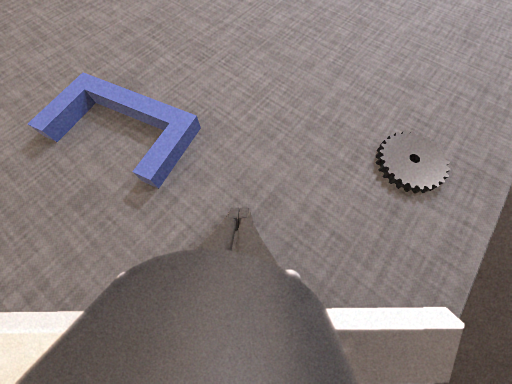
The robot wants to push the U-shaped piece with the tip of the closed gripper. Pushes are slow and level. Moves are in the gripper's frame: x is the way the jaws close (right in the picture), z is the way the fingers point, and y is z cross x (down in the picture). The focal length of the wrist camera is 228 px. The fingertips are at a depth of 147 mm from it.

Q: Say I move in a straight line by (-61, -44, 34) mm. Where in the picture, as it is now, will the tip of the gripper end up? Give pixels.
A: (159, 143)

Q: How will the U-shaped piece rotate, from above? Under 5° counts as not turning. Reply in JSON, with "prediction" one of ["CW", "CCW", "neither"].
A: {"prediction": "neither"}
